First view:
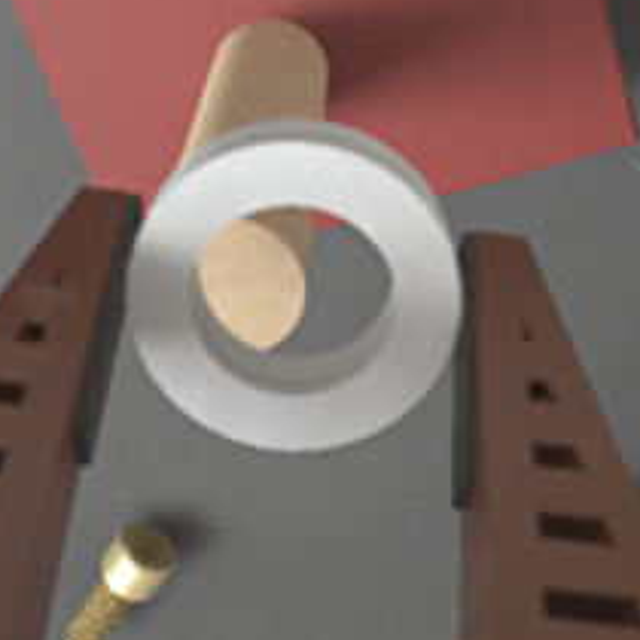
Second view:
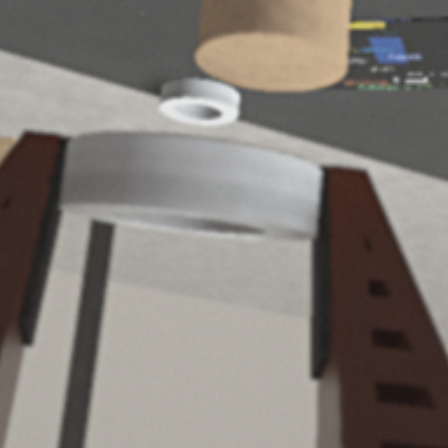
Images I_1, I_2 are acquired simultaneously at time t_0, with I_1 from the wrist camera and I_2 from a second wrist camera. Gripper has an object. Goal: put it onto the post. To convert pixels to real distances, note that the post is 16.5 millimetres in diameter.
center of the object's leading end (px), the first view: (296,268)
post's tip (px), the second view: (270,64)
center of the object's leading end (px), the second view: (194,156)

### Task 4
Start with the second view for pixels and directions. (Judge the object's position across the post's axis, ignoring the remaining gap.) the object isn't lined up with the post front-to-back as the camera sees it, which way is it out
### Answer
back, away from the camera

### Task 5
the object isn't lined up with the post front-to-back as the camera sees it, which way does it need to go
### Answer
forward, toward the camera
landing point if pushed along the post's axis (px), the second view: (202,84)
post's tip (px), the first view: (223,288)
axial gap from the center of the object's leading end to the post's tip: 8.9 mm
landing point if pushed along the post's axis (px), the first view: (302,222)
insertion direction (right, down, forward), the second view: [0.11, -0.93, 0.35]
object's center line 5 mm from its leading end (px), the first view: (293,290)
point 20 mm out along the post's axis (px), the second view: (254,246)
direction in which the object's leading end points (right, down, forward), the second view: [0.11, -0.97, 0.23]

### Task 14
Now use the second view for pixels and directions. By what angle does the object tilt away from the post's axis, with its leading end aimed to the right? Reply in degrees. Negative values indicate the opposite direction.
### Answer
0

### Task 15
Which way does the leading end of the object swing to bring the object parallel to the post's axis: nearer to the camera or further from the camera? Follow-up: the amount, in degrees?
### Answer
further, 7°

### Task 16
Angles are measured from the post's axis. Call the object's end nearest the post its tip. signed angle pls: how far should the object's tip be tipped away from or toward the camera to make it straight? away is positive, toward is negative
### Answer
+7°

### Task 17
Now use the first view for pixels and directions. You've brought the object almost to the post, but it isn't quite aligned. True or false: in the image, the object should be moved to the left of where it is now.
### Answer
True
